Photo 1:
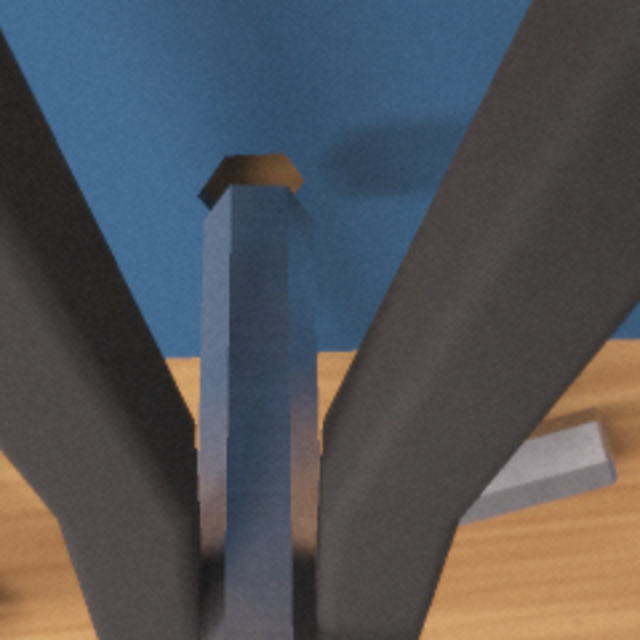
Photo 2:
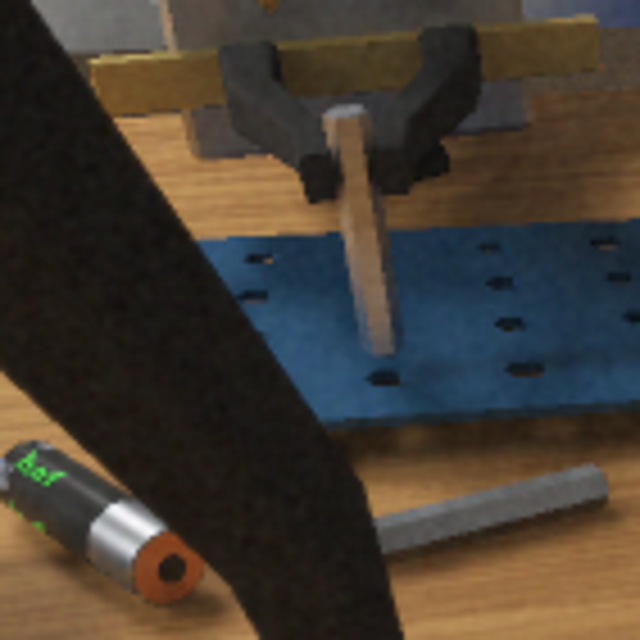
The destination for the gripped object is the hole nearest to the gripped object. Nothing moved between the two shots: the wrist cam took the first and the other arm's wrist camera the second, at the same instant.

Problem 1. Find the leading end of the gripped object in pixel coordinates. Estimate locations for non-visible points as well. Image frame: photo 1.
(259, 215)

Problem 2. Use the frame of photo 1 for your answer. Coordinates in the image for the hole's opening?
(255, 193)

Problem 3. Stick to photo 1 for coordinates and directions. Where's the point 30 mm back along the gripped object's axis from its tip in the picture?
(258, 514)

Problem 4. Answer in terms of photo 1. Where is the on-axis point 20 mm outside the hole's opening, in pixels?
(269, 371)

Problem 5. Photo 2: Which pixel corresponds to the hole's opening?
(386, 377)

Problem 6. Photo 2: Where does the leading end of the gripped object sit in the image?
(384, 350)

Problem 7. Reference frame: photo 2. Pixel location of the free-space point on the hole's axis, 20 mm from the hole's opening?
(377, 285)

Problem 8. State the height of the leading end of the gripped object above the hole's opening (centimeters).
0.52 cm

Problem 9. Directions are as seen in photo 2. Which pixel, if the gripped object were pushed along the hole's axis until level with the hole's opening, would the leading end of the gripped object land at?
(386, 373)

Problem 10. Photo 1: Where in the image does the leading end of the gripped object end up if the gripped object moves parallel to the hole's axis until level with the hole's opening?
(255, 172)

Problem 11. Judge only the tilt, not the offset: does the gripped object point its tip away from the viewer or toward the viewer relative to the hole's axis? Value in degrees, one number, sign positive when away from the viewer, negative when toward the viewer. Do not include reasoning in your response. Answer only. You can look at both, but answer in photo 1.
-1

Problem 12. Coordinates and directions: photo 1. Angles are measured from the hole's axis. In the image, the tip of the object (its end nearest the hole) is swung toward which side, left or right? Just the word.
right

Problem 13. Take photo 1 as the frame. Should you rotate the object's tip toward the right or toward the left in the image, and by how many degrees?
Toward the left, 3°

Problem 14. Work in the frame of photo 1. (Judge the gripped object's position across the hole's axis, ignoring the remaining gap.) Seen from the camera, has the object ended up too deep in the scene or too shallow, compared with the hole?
Too shallow

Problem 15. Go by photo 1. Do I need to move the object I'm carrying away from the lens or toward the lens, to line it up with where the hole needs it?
I need to move it away from the lens.

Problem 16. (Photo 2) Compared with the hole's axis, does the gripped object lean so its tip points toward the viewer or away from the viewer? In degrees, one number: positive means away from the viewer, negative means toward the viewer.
1

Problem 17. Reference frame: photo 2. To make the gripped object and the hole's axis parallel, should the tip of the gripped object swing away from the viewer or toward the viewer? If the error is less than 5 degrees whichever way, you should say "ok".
ok
